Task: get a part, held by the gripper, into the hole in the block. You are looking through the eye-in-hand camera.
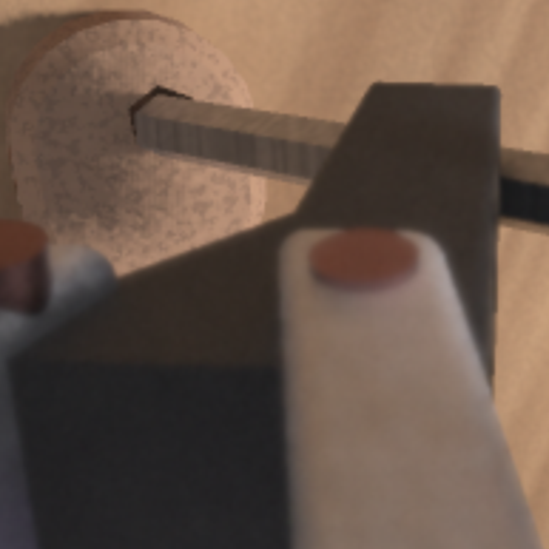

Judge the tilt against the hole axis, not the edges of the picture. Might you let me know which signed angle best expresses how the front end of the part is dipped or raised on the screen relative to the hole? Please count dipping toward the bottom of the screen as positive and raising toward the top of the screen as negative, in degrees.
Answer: +3°

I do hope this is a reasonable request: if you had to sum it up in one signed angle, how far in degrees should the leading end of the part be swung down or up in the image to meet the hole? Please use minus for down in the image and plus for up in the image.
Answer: +3°

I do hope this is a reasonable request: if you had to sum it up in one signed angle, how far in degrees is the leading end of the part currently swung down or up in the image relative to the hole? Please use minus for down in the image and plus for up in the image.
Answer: -3°

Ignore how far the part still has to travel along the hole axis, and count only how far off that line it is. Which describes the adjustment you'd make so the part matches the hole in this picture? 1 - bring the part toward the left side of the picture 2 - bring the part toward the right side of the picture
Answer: 2

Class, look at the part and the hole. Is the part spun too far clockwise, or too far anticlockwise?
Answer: clockwise

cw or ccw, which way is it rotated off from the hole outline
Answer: cw

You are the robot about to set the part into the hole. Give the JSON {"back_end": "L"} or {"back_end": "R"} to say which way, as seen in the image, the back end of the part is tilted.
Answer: {"back_end": "R"}
